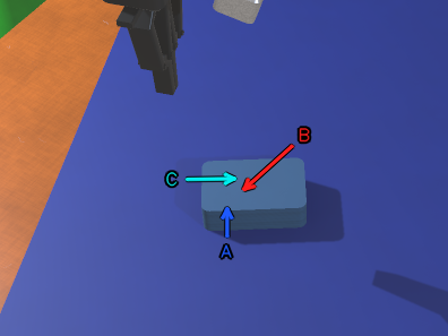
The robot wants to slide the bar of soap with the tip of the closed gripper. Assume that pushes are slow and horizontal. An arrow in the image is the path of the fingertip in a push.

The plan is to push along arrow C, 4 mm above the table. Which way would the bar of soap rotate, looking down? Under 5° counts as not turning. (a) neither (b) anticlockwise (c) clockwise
c
